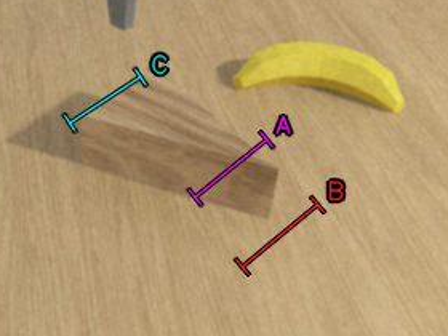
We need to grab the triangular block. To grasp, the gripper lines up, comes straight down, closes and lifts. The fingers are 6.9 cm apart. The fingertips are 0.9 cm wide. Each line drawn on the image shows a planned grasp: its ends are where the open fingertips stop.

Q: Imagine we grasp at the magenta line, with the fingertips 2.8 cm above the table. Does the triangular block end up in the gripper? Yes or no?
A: Yes
